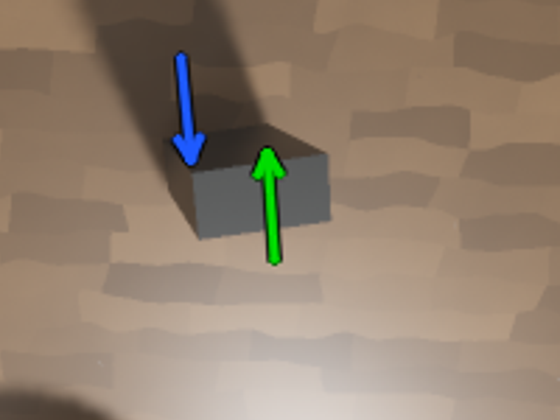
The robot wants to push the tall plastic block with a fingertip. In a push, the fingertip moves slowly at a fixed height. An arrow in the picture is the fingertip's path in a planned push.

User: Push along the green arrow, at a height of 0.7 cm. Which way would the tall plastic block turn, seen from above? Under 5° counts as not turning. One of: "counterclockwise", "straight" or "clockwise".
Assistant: counterclockwise

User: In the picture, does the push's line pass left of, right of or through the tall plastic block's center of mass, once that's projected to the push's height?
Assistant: Right of it

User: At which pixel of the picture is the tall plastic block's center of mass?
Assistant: (237, 175)

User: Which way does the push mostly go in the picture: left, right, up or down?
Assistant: up
